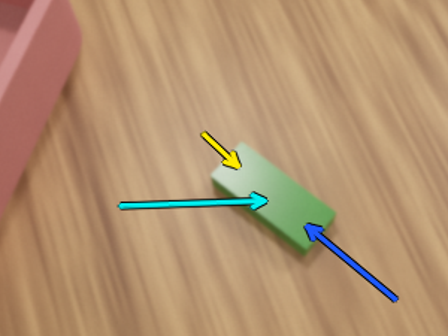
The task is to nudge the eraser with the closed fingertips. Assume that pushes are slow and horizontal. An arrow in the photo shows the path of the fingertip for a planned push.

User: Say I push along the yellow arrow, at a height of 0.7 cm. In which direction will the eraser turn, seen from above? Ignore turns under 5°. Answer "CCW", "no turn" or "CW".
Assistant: no turn
